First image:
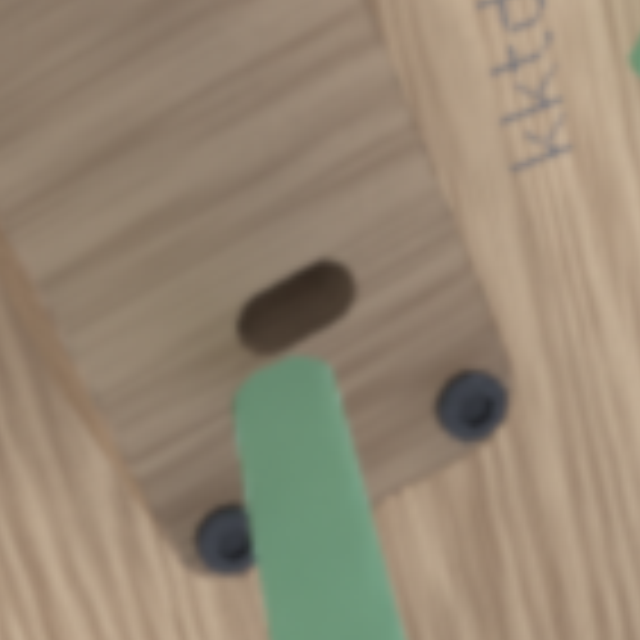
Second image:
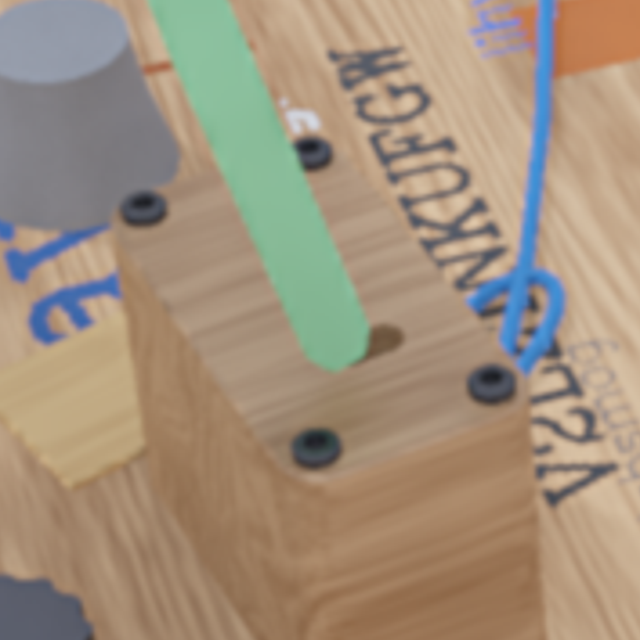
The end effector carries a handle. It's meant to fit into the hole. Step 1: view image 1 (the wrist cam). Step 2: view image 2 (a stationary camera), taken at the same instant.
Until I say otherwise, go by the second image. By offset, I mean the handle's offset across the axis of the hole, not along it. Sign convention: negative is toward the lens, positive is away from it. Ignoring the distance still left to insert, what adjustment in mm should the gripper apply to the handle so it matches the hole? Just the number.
5.3
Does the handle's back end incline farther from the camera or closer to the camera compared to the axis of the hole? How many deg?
1.8° closer
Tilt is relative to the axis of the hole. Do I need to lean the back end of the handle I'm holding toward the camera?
No.
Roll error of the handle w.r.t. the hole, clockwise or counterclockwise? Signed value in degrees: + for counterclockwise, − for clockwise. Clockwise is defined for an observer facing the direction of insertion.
0.1
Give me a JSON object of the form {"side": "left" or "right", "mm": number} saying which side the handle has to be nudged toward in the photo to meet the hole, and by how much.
{"side": "right", "mm": 2.7}
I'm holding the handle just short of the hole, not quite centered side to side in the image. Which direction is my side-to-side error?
Leftward.
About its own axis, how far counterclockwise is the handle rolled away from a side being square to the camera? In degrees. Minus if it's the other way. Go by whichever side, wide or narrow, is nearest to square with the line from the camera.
9.3
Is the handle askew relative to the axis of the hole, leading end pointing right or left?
right
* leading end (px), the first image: (278, 376)
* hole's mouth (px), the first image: (296, 308)
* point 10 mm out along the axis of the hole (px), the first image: (332, 341)
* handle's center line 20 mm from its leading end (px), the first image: (298, 465)
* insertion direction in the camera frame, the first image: [-0.22, -0.47, 0.85]
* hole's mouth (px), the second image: (363, 345)
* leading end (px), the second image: (345, 359)
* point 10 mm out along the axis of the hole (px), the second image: (357, 289)
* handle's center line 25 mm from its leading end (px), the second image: (287, 228)
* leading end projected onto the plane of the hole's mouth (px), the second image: (347, 372)
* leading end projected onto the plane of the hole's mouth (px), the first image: (271, 368)
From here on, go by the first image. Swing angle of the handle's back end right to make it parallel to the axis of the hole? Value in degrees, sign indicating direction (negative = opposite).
12.9
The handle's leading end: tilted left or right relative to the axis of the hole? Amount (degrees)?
12.9° right
